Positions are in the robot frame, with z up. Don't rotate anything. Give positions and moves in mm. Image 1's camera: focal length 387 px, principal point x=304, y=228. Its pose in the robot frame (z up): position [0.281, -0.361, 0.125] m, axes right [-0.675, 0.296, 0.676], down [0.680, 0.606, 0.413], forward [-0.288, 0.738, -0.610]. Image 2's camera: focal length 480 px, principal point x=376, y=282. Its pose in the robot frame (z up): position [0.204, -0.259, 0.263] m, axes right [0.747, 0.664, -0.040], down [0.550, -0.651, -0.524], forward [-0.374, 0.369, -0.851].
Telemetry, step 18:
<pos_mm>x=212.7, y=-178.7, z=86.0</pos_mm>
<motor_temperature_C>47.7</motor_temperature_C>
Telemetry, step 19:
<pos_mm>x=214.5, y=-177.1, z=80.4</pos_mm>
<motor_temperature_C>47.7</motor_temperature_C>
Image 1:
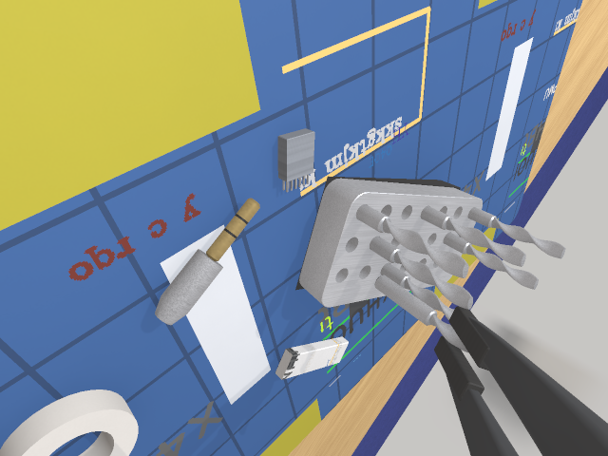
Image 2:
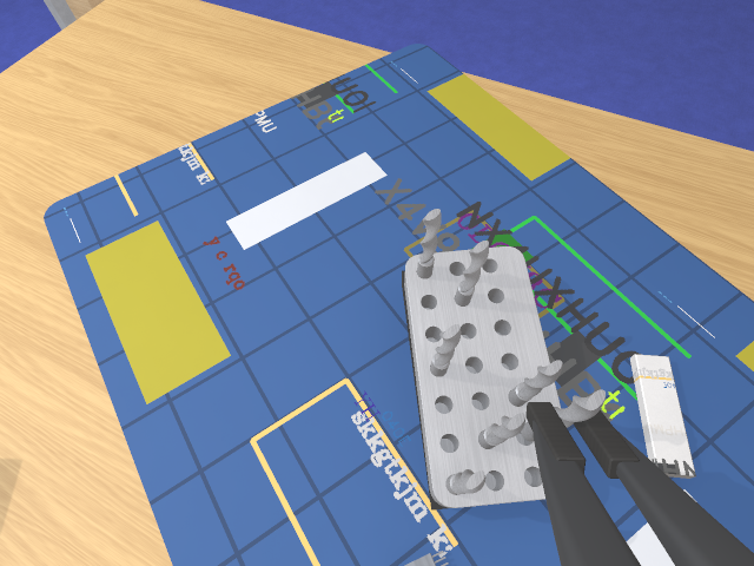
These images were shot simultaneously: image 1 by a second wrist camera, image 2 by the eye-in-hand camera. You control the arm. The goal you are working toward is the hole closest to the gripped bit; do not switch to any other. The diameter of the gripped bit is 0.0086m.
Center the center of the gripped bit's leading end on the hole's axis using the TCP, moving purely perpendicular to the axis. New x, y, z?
x=215.2, y=-177.0, z=80.3
